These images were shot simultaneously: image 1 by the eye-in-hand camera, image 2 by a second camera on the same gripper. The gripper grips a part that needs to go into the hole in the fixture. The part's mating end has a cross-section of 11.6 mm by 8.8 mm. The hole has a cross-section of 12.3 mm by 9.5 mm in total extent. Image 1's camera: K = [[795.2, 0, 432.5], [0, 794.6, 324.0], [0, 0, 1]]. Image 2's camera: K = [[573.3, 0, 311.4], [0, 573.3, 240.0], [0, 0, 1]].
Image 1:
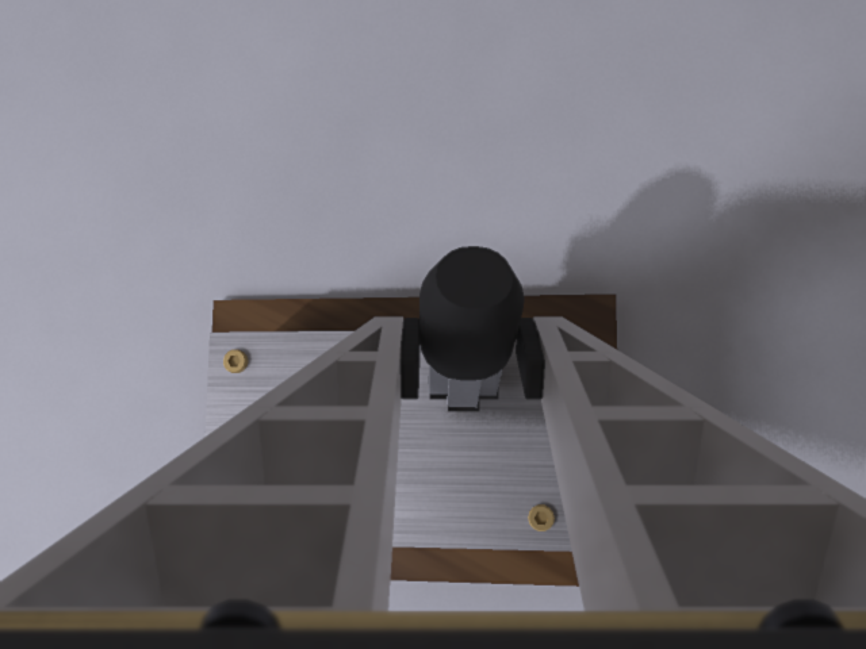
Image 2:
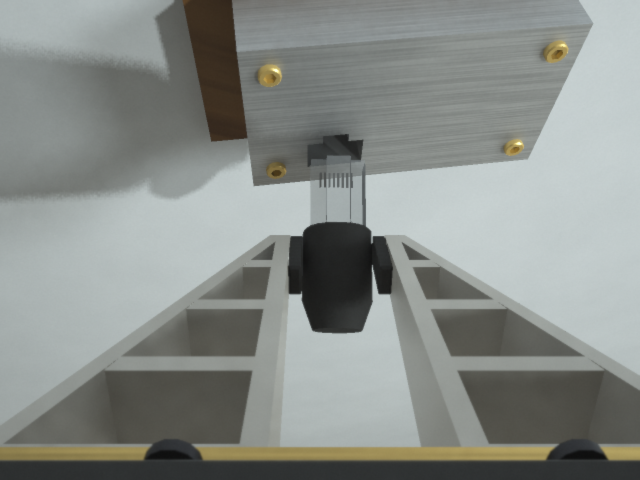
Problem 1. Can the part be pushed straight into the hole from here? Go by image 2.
No. Swing the part's back end 11° right and 16° to the near side, pivoting on its leading end. Then slide it straight in.
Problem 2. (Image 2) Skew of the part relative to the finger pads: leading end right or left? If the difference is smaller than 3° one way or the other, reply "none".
none
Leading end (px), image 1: [462, 377]
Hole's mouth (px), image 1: [463, 378]
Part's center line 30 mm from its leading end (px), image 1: [471, 298]
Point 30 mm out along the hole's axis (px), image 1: [443, 364]
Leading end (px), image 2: [337, 165]
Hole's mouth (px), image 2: [335, 153]
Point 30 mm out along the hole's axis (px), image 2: [358, 268]
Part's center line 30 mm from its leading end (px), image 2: [337, 300]
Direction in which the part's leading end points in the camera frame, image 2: [0.01, -0.96, 0.27]
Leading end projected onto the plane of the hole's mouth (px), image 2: [334, 153]
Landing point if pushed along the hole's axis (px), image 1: [464, 378]
